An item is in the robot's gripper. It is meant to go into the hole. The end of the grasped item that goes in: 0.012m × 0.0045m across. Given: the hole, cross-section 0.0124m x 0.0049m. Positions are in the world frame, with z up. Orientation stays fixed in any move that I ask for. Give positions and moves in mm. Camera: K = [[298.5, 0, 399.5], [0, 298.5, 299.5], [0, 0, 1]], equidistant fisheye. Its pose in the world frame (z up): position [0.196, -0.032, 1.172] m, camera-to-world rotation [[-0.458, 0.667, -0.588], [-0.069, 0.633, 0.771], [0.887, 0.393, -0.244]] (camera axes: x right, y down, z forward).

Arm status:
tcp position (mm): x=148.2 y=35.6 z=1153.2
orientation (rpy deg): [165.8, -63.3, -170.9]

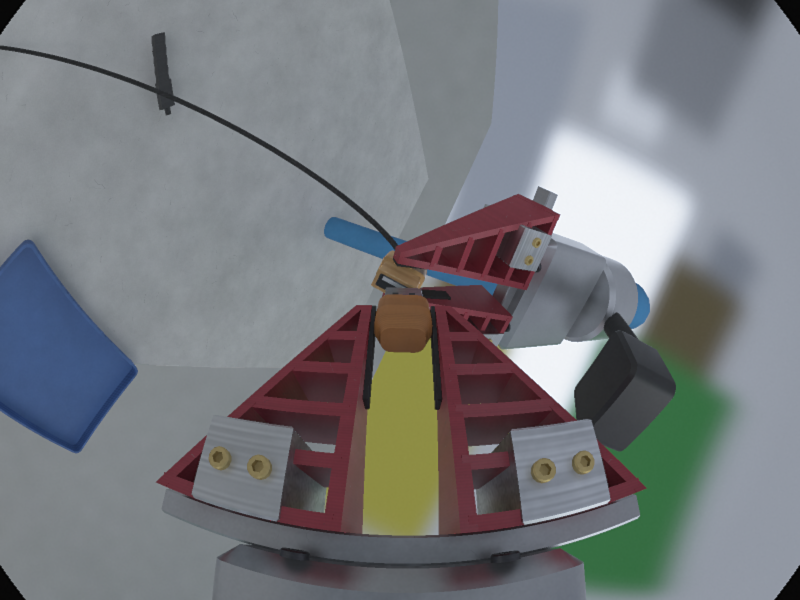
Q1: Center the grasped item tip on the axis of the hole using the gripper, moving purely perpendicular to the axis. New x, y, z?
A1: x=148.6 y=34.6 z=1149.3
